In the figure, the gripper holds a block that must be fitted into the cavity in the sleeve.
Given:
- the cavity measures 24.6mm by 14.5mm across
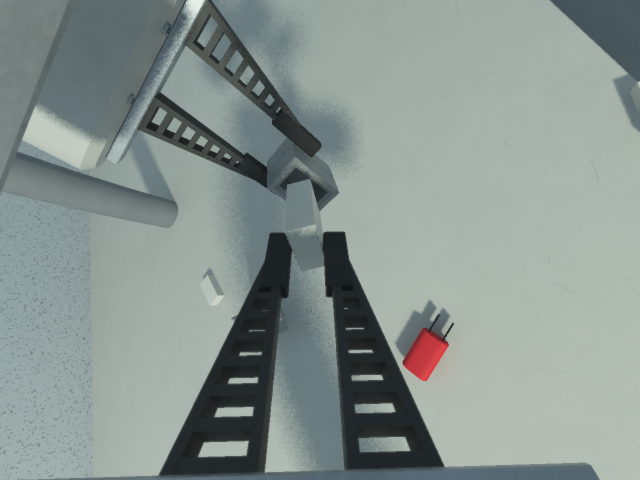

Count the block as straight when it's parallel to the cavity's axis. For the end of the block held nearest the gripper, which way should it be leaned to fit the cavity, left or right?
right
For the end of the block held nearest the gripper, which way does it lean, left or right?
left
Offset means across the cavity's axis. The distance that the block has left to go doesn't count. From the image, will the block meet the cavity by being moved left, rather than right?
No
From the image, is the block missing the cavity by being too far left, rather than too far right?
Yes
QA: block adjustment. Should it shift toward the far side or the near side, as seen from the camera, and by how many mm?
Far side, 2 mm
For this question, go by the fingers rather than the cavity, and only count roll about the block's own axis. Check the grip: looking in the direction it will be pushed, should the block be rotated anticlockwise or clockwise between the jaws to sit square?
It should be rotated clockwise between the jaws.
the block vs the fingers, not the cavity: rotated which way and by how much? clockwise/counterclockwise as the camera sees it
counterclockwise, 13°
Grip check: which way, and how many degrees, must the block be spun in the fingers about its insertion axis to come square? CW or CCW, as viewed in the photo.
CW 13°
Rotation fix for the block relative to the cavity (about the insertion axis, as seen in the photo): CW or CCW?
CCW
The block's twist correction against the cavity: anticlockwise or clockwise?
The twist correction is anticlockwise.
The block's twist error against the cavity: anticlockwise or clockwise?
The twist error is clockwise.
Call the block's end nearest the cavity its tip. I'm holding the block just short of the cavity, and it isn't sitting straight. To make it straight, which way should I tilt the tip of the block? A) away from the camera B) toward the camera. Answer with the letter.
B
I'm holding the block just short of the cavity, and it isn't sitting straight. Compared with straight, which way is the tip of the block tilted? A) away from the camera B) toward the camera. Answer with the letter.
A
